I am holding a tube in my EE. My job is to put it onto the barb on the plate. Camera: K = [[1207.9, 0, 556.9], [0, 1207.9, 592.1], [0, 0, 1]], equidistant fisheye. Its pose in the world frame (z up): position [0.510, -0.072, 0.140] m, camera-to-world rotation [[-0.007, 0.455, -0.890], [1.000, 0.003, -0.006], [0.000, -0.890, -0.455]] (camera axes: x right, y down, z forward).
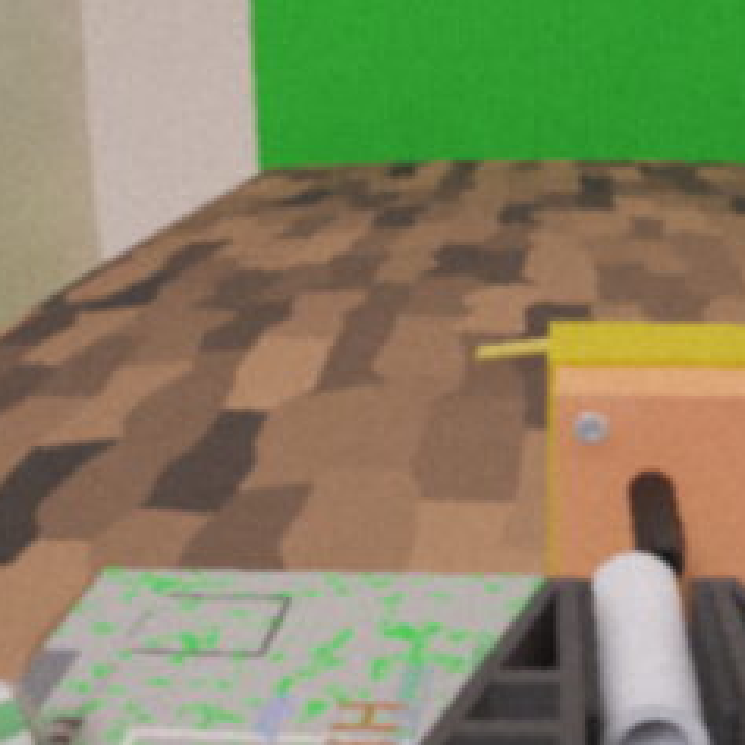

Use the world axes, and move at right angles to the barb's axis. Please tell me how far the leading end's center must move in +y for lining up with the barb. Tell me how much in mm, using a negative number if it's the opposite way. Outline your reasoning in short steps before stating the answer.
Move right ≈ 4.6 mm, along [0.00, 0.99, 0.15]
Move away from the camera ≈ -2.7 mm, along [0.00, 0.15, -0.99]
y: 4.6 × 0.99 + -2.7 × 0.15 = 4.1 mm
So: 4.1

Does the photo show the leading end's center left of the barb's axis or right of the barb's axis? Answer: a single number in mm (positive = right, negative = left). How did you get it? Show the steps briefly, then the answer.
Leading end at (633, 592), barb at (663, 566)
Gap along the axis ≈ 1.4 mm
Pushed straight on, it lands at (633, 587)
Its miss has a component of 32.8 px left
Scale that way ≈ 7.2 px/mm
Offset = 32.8 / 7.2 = 4.6 mm
So: -4.6

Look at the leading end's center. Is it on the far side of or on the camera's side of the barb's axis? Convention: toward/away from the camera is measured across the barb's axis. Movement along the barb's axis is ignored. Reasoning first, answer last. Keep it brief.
Leading end at (633, 592), barb at (663, 566)
Gap along the axis ≈ 1.4 mm
Pushed straight on, it lands at (633, 587)
Its miss has a component of 17.5 px away from the camera
Scale that way ≈ 6.44 px/mm
Offset = 17.5 / 6.44 = 2.7 mm
So: Far side

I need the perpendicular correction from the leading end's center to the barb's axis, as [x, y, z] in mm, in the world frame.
[0.0, 4.1, 3.4]

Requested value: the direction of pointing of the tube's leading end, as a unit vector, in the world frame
[-1.00, -0.01, -0.03]

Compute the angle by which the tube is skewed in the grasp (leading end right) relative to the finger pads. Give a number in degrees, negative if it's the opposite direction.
0

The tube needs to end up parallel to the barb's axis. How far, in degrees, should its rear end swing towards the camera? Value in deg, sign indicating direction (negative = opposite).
-1

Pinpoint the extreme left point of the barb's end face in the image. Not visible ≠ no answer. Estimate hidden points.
(641, 569)

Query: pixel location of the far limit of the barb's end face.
(665, 585)

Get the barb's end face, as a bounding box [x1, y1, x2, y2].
[641, 546, 685, 585]

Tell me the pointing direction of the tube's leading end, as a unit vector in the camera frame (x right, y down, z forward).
[0.00, -0.43, 0.90]
